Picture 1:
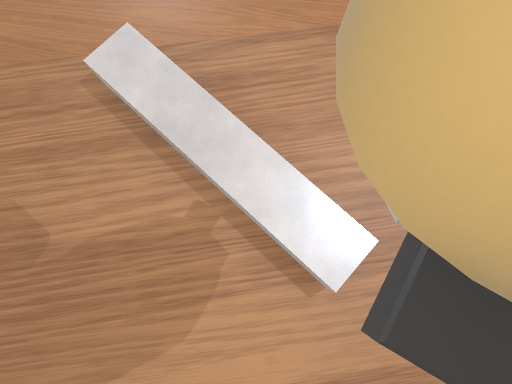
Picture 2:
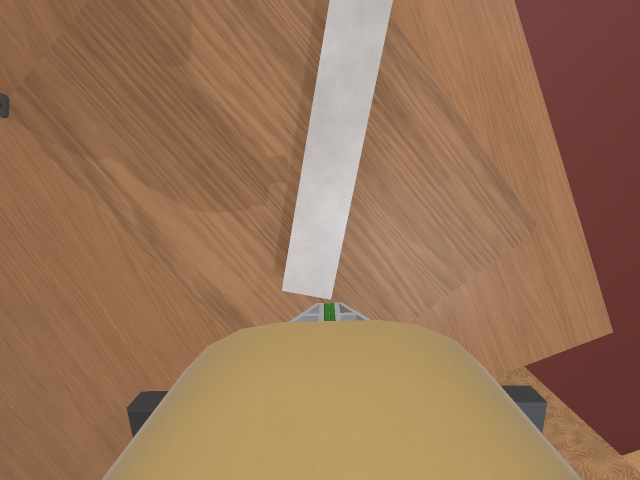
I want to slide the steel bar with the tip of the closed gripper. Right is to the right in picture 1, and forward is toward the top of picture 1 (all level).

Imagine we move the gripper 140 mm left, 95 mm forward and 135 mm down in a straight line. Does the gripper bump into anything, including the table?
Yes
